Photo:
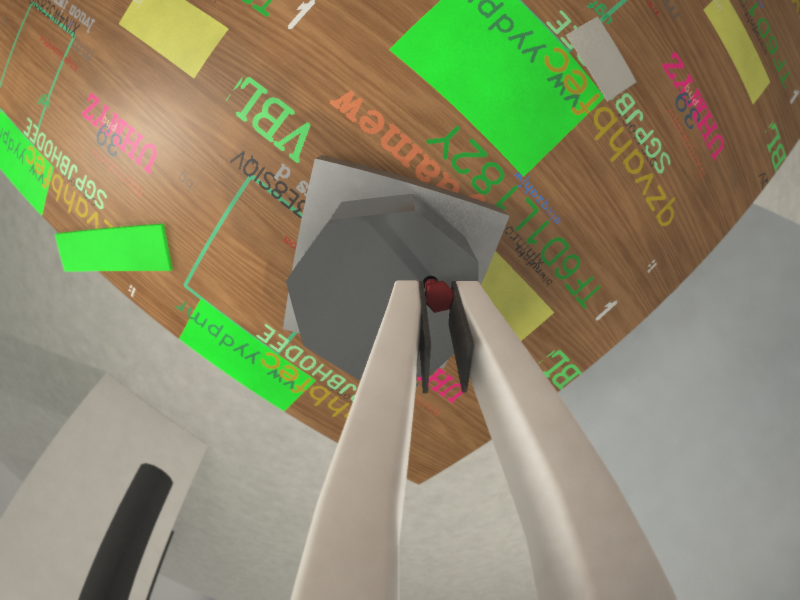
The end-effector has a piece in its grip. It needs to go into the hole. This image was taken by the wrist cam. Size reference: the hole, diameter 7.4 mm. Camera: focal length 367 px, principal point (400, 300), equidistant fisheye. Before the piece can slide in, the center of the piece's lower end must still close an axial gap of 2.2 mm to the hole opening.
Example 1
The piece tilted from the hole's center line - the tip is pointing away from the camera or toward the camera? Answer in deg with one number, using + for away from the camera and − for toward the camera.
+20

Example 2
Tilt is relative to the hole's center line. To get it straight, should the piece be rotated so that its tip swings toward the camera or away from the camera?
Toward the camera
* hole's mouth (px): (430, 283)
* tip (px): (431, 285)
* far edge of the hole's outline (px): (431, 290)
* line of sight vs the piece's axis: 6°
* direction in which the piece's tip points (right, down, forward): [0.02, -0.13, 0.99]
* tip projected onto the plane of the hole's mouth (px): (431, 283)
